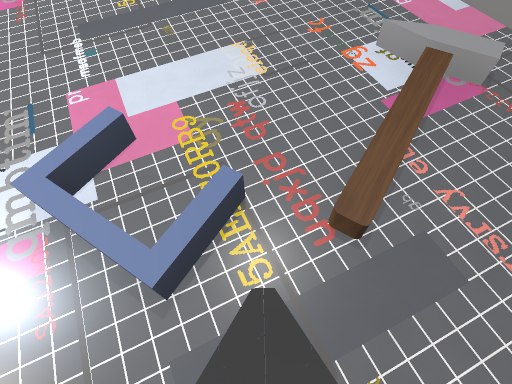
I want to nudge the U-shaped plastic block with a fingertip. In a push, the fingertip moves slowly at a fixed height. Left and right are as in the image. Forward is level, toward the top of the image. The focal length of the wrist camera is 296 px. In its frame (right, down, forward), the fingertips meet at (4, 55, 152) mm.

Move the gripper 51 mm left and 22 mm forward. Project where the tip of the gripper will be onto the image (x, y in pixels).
(171, 258)

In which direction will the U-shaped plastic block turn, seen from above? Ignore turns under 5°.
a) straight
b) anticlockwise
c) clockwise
a
